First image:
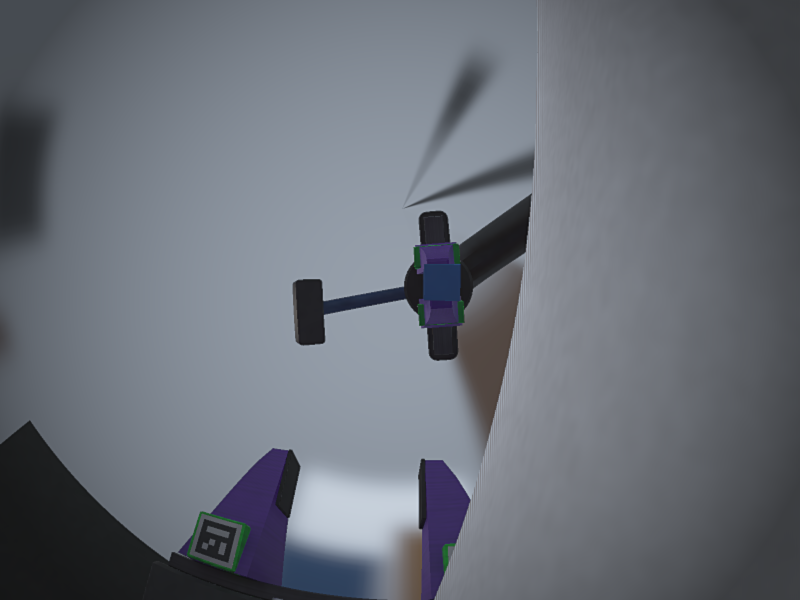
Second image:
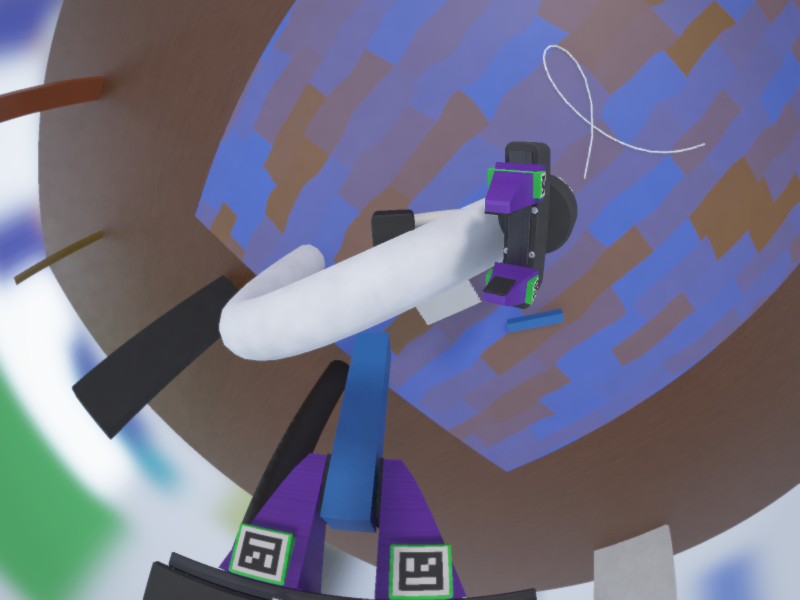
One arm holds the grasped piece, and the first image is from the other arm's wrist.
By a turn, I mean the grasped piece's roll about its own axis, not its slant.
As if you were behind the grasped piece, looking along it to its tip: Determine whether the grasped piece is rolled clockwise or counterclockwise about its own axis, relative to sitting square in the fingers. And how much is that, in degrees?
counterclockwise, 4.8°

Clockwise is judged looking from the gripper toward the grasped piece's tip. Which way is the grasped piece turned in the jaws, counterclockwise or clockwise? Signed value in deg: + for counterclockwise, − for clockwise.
+4.8

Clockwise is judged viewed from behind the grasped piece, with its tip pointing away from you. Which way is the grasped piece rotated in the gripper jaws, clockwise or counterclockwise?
counterclockwise
